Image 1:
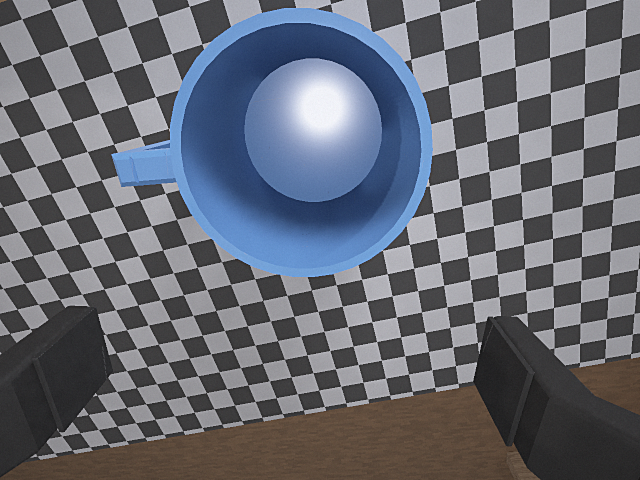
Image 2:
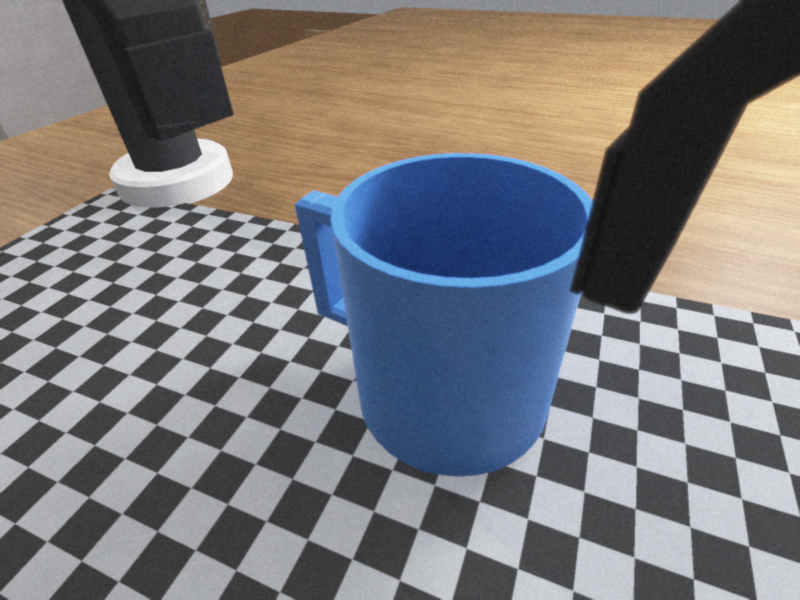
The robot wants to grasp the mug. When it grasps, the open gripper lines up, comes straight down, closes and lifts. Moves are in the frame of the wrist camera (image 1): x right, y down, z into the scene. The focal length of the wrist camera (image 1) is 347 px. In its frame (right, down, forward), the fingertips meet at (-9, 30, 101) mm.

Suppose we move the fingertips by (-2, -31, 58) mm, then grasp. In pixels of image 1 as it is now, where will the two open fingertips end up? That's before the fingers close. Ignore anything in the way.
(179, 235) and (417, 240)

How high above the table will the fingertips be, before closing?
56 mm

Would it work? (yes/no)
no
